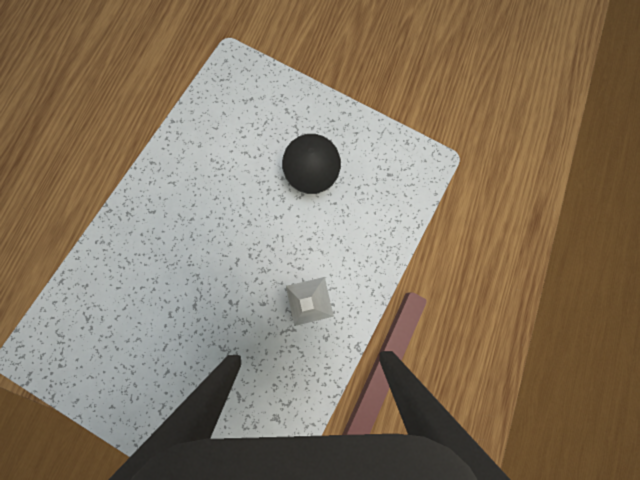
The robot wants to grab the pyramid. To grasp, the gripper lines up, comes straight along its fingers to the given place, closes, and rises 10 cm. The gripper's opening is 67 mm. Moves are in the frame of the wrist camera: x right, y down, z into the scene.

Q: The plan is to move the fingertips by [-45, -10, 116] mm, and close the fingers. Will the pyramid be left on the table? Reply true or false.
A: true

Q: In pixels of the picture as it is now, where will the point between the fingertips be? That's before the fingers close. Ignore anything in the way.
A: [262, 295]

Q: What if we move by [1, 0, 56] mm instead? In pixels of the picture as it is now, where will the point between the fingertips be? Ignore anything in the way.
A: [315, 326]

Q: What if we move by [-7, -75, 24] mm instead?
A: [299, 209]

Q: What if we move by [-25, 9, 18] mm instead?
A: [265, 363]

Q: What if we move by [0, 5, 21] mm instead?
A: [312, 353]
